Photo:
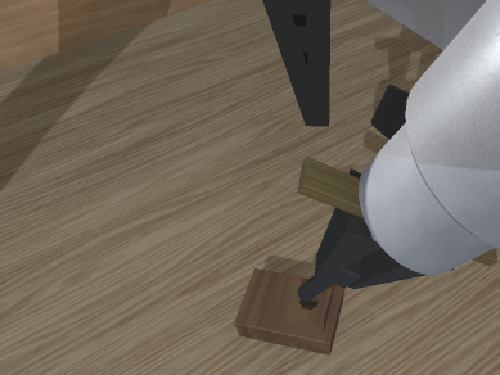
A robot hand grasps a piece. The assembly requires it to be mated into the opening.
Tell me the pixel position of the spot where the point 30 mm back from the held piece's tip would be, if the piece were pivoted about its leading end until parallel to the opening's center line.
(302, 269)
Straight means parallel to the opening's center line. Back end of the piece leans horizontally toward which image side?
Right
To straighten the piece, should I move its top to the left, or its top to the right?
Top to the left
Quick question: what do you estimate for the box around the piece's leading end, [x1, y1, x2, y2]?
[298, 286, 311, 300]
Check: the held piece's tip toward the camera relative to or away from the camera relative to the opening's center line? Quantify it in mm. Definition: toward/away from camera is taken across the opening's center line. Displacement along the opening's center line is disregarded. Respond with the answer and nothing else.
away, 4.6 mm
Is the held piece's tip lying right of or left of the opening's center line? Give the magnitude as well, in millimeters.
left, 2.5 mm
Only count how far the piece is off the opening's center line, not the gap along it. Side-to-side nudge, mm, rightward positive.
2.5 mm
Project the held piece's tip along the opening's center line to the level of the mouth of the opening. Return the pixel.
(305, 295)
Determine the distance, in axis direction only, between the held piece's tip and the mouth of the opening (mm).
2.5 mm
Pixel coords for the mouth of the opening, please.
(309, 301)
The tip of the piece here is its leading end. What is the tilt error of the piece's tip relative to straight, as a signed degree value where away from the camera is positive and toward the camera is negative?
+12°
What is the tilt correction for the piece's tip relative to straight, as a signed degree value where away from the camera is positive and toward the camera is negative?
-12°
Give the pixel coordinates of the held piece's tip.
(304, 293)
